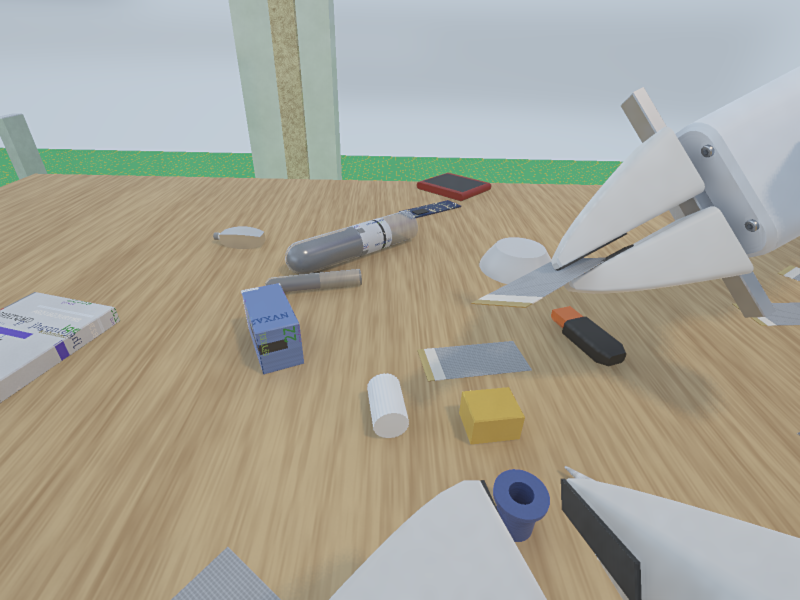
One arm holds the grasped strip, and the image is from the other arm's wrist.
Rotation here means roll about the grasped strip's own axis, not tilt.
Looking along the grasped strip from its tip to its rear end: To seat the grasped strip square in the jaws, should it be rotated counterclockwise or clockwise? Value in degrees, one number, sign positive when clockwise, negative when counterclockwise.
-21.3
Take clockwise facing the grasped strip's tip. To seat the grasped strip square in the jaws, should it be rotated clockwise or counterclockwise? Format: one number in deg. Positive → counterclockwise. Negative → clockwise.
21.3
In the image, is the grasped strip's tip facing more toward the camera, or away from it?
Toward
